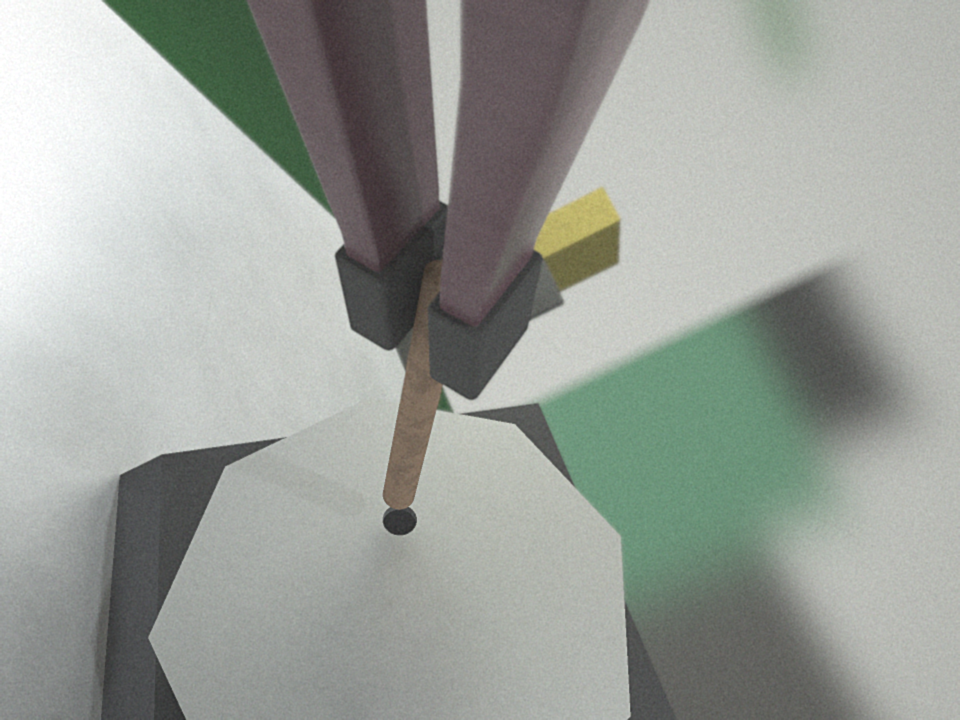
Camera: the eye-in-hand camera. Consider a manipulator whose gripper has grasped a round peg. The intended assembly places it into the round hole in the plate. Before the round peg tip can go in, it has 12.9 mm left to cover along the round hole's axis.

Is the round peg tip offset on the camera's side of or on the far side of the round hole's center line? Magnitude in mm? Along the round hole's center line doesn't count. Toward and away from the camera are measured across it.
camera's side, 0.5 mm

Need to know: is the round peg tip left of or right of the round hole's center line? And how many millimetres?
left, 1.1 mm

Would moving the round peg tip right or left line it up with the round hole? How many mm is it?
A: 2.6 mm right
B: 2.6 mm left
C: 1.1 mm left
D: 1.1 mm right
D

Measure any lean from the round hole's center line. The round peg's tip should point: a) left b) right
b

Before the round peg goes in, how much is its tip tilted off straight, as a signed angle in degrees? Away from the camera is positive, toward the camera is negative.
-2°

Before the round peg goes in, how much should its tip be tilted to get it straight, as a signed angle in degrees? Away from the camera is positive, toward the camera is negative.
+2°
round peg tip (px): (398, 495)
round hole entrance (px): (399, 519)
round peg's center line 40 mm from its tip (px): (422, 387)
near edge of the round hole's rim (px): (397, 535)
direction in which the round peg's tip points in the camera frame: [-0.21, 0.69, 0.70]
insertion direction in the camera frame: [-0.16, 0.67, 0.72]
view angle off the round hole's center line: 29 degrees
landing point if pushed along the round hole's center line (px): (395, 521)
